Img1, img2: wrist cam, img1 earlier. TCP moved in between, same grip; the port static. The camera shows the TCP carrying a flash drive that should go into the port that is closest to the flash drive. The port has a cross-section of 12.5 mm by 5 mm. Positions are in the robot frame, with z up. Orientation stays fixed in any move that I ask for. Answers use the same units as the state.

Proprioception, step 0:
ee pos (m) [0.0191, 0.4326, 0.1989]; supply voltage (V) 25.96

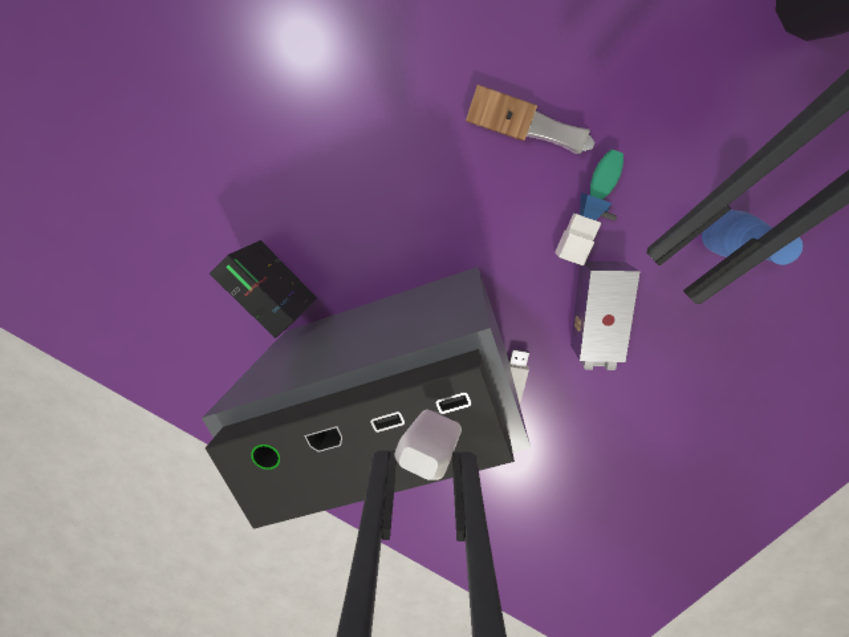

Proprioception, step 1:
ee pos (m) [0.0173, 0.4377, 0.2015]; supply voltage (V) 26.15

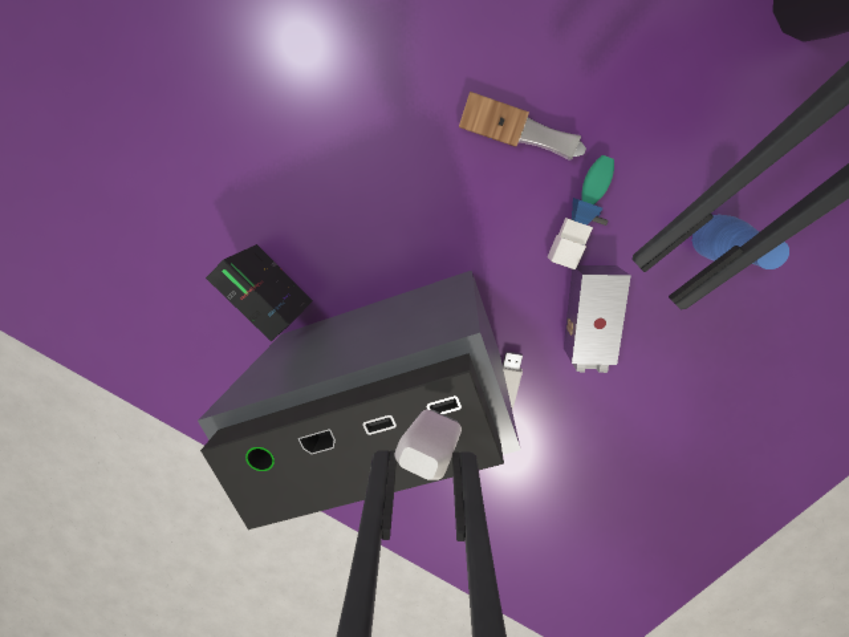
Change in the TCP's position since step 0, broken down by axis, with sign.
[-0.0018, 0.0051, 0.0026]

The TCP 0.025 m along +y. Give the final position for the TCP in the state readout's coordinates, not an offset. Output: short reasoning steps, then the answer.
Now at [0.0173, 0.4377, 0.2015]
Move by [0.0000, 0.0250, 0.0000]
x: 0.0173 + 0.0000 = 0.0173
y: 0.4377 + 0.0250 = 0.4627
z: 0.2015 + 0.0000 = 0.2015
Final answer: [0.0173, 0.4627, 0.2015]
